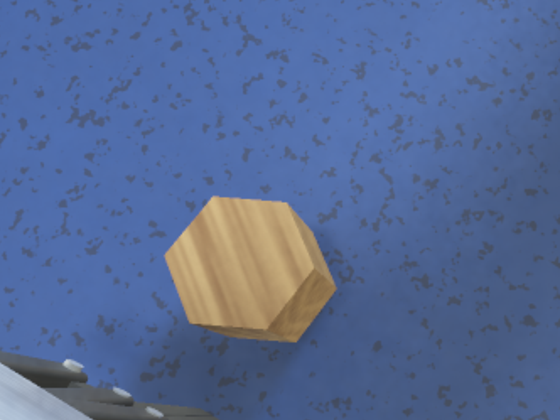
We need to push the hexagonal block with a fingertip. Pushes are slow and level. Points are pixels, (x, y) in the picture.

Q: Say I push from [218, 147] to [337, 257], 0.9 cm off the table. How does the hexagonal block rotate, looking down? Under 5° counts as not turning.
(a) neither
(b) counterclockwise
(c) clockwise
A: c
